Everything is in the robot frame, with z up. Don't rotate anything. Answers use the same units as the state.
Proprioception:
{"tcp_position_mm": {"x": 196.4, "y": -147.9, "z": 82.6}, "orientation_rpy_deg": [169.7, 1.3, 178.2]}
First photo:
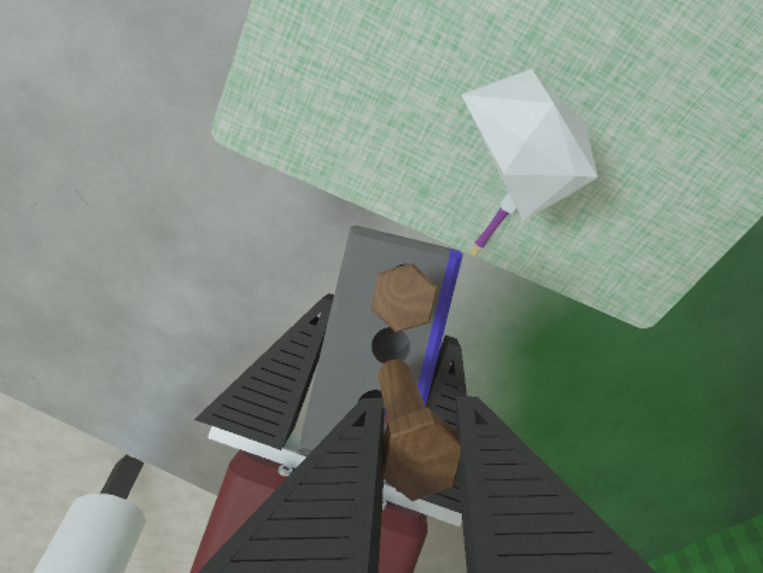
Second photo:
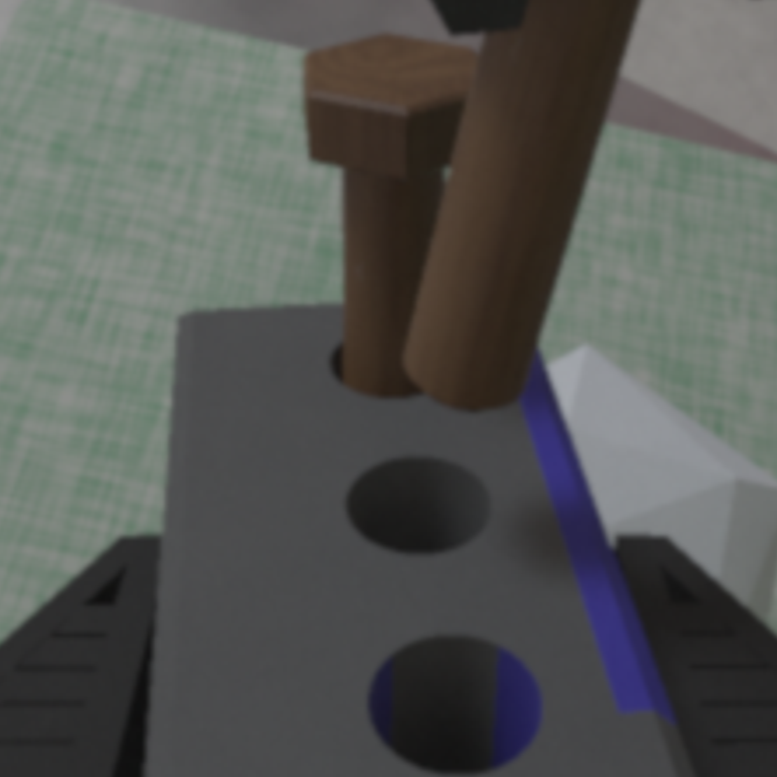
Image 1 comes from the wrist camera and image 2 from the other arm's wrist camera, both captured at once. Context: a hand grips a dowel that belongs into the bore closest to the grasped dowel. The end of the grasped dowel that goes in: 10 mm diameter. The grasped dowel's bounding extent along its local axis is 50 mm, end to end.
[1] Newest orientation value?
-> [169.7, 1.3, 178.2]
